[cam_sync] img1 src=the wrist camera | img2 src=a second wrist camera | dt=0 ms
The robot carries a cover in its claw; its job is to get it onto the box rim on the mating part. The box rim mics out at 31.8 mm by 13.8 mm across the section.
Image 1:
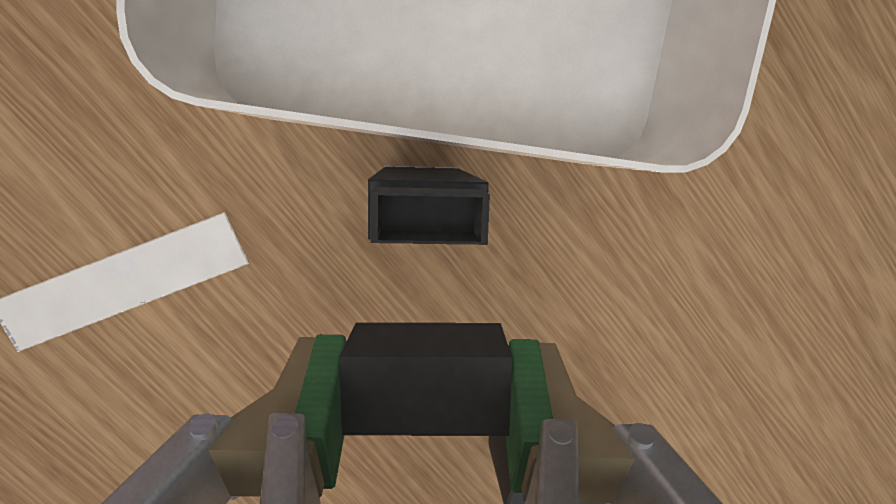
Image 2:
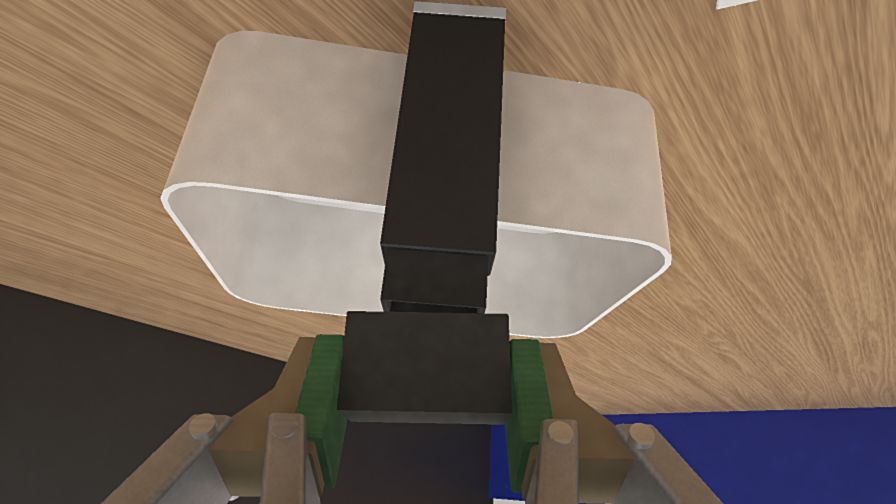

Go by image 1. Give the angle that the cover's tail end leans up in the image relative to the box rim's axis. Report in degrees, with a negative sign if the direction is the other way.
0

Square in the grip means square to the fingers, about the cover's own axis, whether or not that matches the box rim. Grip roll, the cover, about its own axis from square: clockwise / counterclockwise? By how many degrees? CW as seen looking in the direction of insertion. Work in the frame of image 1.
1 degree counterclockwise

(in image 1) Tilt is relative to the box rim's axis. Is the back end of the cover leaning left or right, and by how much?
Left, 3°

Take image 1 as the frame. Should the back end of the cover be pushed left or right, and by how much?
Right, 3°
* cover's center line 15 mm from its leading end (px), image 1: (426, 383)

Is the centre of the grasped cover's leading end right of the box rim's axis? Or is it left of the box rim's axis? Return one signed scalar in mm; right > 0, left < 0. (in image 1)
-1.2

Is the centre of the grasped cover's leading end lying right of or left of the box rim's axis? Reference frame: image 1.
left
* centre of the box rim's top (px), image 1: (430, 218)
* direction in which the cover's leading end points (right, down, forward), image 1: [-0.01, -0.21, 0.98]

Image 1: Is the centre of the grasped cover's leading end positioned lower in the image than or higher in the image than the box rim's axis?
lower

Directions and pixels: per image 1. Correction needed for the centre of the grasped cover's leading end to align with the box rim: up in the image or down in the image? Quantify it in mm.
33.2 mm up
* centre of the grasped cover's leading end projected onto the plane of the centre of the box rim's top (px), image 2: (434, 268)
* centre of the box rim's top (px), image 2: (433, 310)
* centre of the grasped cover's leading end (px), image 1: (428, 356)
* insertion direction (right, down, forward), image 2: [0.08, -0.90, 0.42]
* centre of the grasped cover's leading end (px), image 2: (428, 324)

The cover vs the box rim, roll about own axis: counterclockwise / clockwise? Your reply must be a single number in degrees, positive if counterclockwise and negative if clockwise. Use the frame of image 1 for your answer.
+1
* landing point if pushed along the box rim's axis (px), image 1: (426, 335)
